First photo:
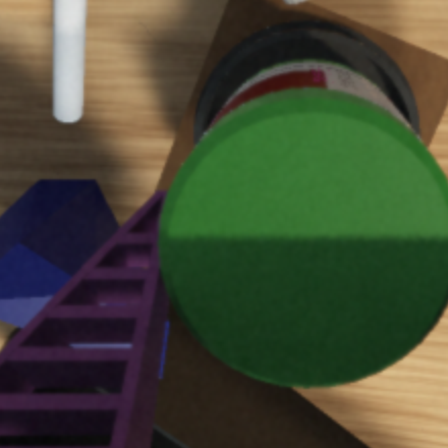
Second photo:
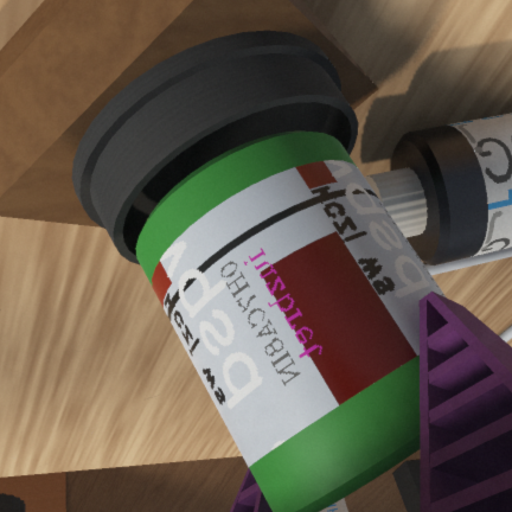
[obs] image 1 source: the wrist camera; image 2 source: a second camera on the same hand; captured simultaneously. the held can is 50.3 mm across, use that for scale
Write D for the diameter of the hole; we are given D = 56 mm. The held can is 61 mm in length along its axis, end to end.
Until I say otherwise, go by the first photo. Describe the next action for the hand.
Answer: Shift the held can 2 mm up in the image. Then guide it straight in.
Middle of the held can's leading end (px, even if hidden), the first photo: (308, 154)
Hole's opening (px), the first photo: (307, 143)
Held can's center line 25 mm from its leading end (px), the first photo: (309, 184)
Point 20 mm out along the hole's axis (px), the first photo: (307, 164)
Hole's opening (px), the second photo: (245, 191)
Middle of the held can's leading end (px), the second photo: (242, 202)
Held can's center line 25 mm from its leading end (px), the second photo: (300, 296)
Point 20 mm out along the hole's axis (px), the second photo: (290, 263)
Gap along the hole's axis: 3 mm
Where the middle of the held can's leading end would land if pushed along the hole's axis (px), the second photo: (237, 193)
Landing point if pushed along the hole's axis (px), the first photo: (308, 151)
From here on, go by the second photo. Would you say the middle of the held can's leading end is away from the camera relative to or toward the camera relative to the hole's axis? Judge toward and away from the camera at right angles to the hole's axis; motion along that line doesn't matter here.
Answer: Toward
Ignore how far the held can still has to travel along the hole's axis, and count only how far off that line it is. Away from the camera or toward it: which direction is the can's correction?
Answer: Away from the camera.
